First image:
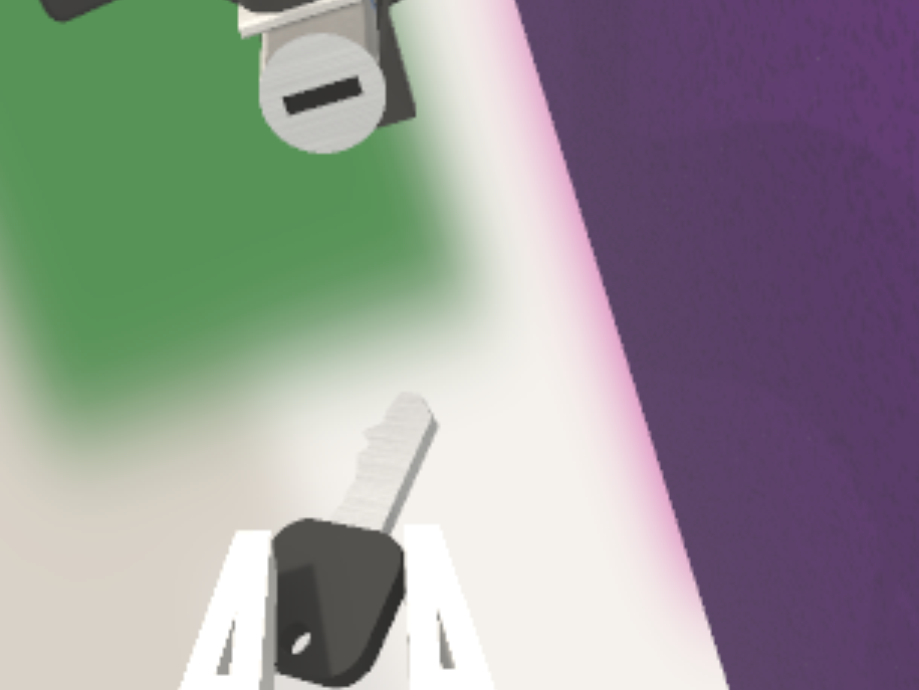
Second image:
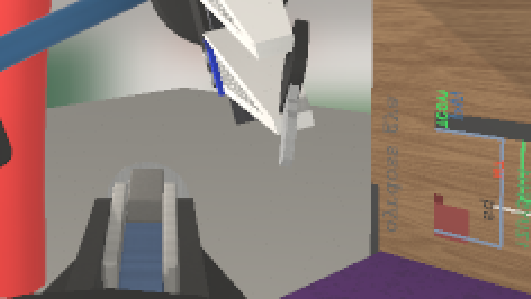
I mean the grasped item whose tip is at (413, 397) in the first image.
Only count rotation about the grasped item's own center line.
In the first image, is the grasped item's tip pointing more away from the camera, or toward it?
away
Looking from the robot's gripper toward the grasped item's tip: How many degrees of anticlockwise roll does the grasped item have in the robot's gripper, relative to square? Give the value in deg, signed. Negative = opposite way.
26
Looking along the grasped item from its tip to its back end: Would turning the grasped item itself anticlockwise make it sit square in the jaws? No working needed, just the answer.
yes
